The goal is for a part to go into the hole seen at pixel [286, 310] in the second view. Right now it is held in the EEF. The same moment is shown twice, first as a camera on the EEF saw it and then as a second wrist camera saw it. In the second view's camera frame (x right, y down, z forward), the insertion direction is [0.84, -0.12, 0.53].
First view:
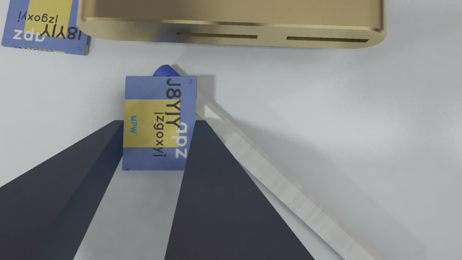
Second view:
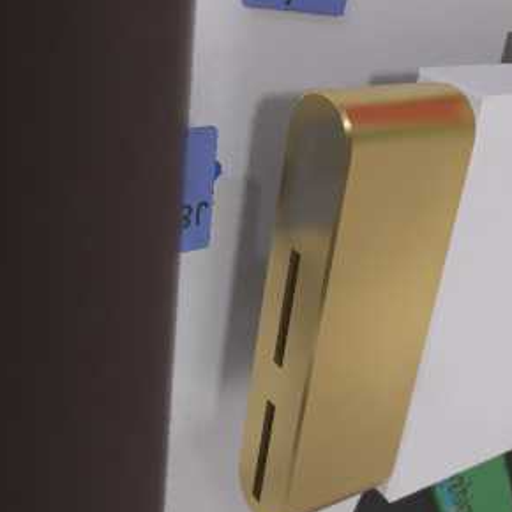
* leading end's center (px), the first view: [161, 76]
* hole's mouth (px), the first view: [216, 35]
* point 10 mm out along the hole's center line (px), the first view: [215, 67]
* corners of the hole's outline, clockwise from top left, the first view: [175, 32], [257, 35], [257, 38], [177, 35]
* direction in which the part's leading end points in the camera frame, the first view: [0.00, -0.99, 0.14]
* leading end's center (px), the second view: [211, 187]
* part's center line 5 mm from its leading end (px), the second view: [187, 191]
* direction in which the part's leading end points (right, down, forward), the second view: [0.84, -0.15, 0.52]
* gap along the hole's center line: 0.0091 m
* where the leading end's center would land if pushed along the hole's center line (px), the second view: [252, 182]
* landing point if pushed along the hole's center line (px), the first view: [163, 51]

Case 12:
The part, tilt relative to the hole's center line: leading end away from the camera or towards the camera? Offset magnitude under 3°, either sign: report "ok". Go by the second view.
ok

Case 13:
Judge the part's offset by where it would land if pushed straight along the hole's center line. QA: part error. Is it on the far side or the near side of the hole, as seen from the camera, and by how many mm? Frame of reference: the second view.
Far side, 3.6 mm

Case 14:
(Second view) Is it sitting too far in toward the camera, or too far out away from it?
Too far out away from it

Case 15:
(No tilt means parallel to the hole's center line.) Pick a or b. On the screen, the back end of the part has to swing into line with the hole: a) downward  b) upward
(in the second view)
b
